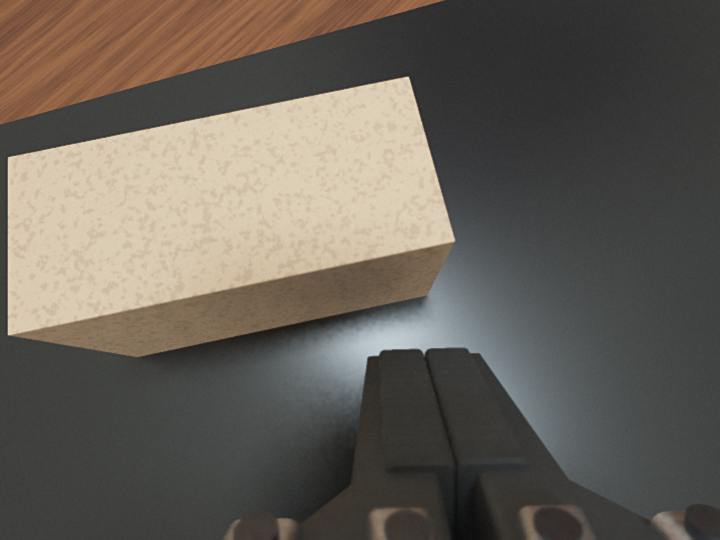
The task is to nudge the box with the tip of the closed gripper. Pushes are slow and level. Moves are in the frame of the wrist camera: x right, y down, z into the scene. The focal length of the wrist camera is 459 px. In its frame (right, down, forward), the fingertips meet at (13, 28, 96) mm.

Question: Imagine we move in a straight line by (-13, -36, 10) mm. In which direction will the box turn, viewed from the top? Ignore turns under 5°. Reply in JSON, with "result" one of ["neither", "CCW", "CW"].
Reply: {"result": "CCW"}

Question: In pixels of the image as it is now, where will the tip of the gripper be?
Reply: (363, 235)

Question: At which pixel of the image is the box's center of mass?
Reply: (252, 237)

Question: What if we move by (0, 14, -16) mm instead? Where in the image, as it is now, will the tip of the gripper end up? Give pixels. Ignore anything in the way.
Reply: (436, 510)

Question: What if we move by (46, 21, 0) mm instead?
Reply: (645, 504)
